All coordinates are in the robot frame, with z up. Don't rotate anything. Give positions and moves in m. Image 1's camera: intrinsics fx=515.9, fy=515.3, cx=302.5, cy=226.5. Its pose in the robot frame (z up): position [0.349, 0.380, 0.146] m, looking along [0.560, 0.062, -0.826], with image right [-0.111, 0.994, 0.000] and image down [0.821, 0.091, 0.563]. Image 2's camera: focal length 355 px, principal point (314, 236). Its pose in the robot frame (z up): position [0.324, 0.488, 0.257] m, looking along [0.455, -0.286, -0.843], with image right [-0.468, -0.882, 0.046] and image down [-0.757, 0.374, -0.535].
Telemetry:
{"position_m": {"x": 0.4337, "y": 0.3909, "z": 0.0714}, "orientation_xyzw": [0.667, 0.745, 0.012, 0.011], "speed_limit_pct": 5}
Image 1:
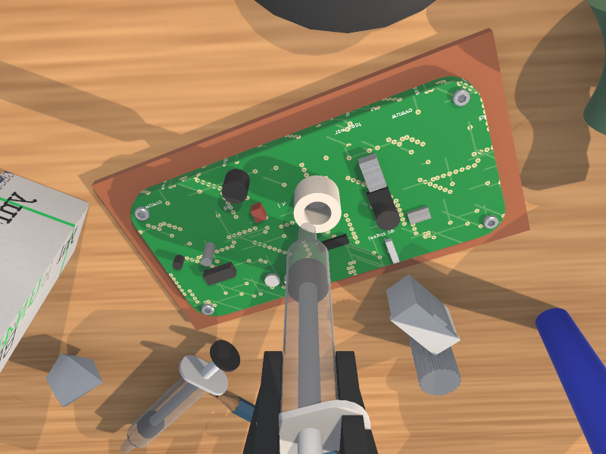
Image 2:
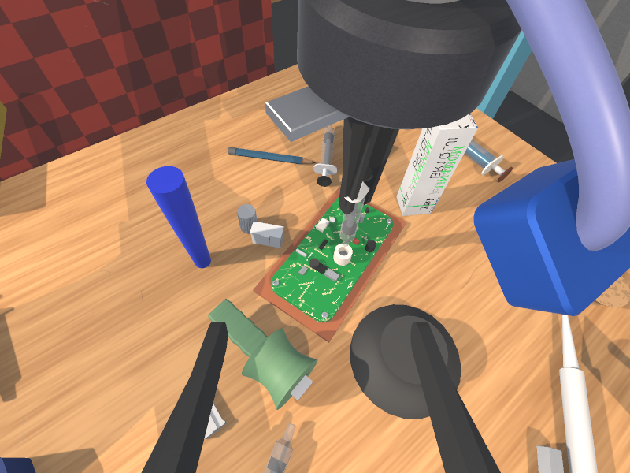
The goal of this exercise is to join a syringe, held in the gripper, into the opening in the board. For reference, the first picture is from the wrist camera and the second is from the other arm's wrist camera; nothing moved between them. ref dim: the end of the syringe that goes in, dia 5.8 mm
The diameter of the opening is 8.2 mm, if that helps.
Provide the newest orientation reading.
[0.667, 0.745, 0.012, 0.011]
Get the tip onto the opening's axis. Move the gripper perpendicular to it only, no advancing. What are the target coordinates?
{"x": 0.4309, "y": 0.3936, "z": 0.0714}
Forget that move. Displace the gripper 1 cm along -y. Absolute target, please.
{"x": 0.4337, "y": 0.3809, "z": 0.0714}
